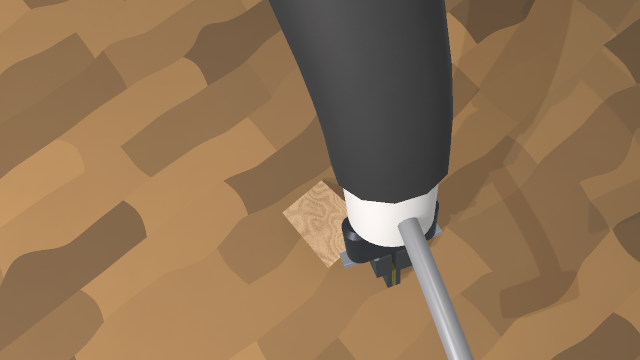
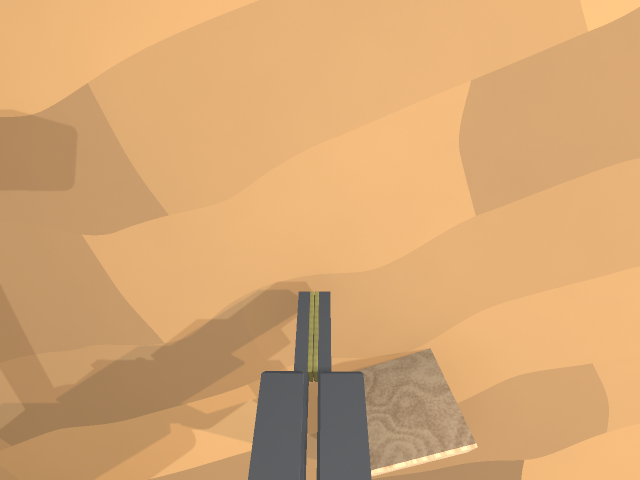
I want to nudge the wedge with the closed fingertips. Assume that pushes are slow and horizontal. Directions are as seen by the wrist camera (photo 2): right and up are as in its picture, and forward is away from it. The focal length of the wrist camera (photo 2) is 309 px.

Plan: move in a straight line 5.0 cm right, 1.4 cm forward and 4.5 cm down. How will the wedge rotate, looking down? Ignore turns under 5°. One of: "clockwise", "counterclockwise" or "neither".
clockwise

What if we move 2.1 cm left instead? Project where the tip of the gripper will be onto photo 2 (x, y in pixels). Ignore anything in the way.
[268, 298]
